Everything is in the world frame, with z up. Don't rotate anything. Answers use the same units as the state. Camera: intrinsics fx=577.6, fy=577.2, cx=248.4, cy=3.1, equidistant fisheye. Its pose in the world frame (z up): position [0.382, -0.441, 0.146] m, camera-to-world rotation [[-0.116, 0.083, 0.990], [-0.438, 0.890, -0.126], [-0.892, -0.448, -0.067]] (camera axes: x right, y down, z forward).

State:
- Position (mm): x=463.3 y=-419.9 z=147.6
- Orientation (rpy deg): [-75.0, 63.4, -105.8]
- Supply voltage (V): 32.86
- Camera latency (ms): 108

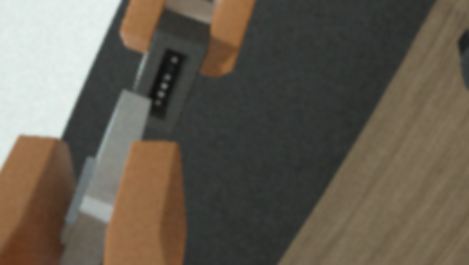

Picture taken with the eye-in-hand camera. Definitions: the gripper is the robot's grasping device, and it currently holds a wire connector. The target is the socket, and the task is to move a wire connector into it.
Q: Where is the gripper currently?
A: x=463.3 y=-419.9 z=147.6
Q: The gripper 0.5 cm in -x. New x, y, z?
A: x=458.3 y=-419.9 z=147.6
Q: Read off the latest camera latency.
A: 108 ms
